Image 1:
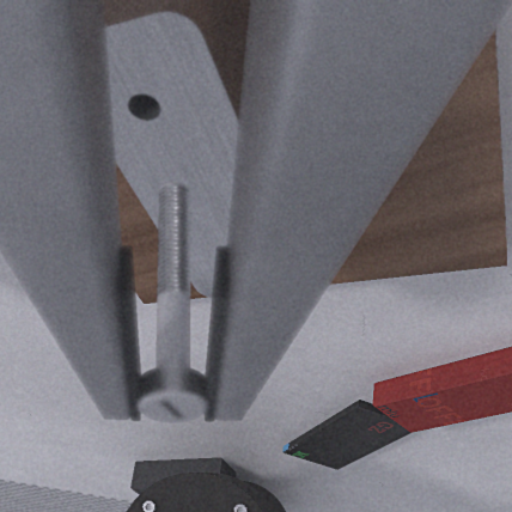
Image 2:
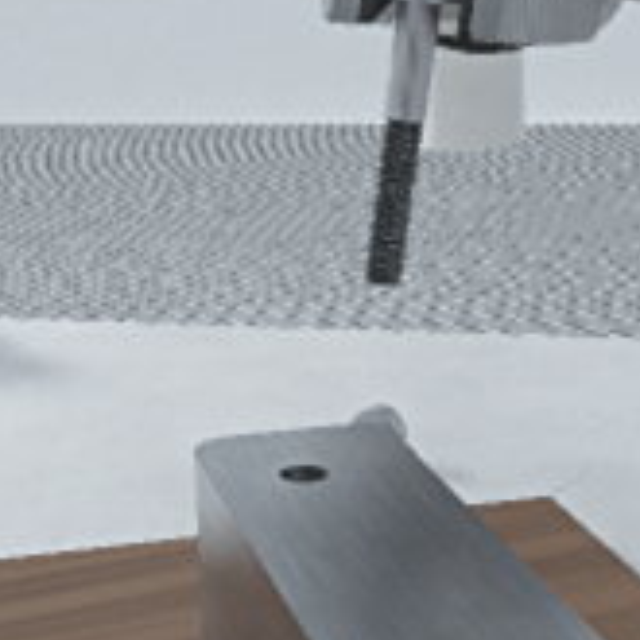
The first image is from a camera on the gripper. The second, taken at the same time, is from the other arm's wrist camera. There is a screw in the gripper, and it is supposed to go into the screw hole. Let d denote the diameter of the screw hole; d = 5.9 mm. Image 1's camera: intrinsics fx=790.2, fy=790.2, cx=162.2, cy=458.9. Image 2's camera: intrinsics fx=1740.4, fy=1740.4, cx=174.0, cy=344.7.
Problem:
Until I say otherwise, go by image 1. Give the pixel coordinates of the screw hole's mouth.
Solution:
[144, 107]

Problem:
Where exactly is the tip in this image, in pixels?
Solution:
[174, 192]

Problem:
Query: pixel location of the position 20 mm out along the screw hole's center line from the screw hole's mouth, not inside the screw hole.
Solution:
[123, 200]

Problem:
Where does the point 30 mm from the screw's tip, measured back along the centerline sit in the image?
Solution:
[173, 364]

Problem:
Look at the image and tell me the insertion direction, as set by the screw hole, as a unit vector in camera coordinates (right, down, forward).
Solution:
[0.16, -0.92, 0.36]

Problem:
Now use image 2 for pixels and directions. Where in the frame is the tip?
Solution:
[380, 282]

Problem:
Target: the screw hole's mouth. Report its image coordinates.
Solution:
[303, 473]

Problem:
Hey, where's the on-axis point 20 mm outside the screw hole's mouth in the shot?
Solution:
[299, 309]

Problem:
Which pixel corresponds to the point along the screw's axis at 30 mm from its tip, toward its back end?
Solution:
[417, 23]

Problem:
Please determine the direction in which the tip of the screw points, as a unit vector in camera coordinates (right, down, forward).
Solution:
[-0.10, 0.95, 0.30]

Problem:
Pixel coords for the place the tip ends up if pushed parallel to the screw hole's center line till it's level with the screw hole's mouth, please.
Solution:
[382, 459]

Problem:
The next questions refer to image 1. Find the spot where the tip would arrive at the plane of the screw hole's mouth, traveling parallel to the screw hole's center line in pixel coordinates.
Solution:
[195, 86]

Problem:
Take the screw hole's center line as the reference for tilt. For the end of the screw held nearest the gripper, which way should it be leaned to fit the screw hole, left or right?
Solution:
left

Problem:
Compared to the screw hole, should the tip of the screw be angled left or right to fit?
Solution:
Right.

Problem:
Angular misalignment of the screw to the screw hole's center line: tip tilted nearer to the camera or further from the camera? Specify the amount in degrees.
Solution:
Further, 1°

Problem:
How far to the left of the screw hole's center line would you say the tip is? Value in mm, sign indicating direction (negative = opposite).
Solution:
-7.6

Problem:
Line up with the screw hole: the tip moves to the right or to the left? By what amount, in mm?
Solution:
Left, 7.6 mm

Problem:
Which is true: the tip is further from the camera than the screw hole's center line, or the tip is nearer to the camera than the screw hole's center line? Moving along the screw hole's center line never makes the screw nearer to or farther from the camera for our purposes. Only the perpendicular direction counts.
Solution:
Nearer

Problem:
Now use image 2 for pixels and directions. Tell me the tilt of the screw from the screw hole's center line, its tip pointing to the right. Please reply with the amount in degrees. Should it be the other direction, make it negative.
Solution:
-8

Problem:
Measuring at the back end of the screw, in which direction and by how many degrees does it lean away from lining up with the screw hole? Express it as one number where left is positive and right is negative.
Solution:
-8°
